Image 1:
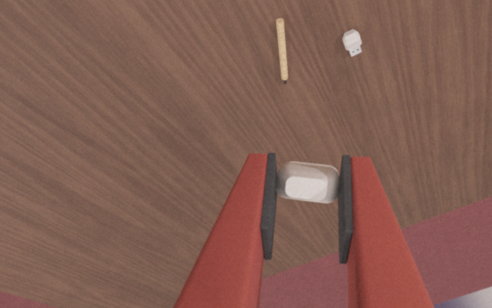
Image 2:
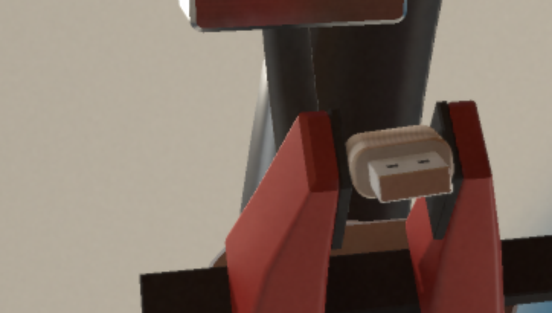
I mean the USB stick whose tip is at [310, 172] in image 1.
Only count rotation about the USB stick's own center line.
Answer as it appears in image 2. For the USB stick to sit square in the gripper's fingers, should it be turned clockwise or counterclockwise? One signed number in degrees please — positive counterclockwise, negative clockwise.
-4
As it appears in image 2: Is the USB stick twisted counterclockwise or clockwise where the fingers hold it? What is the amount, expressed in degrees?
counterclockwise, 4°
